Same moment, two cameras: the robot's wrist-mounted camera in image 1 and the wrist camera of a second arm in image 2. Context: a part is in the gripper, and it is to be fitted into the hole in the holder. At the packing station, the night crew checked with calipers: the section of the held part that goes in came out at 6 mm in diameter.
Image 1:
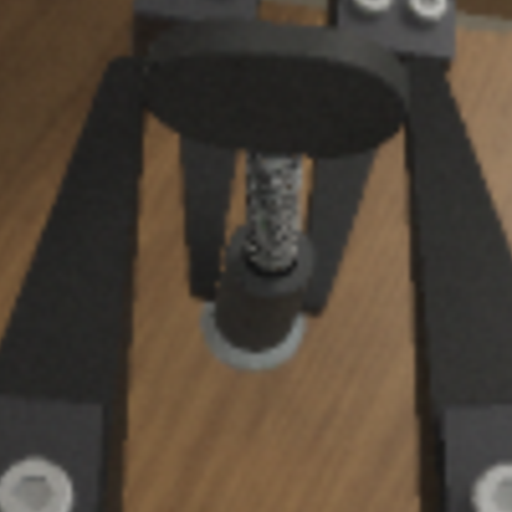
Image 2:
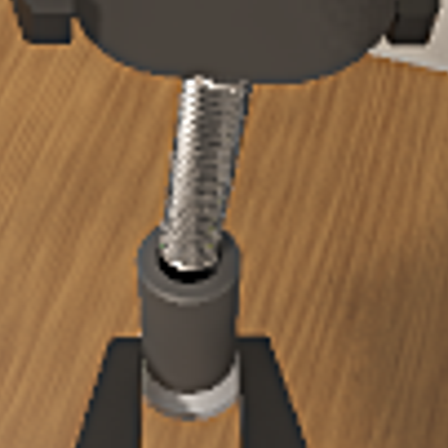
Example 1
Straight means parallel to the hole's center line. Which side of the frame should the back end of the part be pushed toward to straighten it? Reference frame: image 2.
Left
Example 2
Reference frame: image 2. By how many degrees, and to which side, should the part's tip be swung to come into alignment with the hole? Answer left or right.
6 degrees, right
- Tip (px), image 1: (272, 249)
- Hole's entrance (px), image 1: (270, 255)
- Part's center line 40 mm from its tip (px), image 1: (274, 54)
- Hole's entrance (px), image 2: (189, 257)
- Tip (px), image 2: (189, 247)
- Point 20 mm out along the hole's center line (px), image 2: (188, 120)
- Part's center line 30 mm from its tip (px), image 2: (228, 20)
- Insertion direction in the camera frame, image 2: [0.00, 0.70, 0.72]
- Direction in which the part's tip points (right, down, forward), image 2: [-0.10, 0.69, 0.71]
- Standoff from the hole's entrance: 1.6 mm
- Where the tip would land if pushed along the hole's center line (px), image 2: (189, 257)
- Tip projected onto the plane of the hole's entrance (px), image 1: (270, 255)
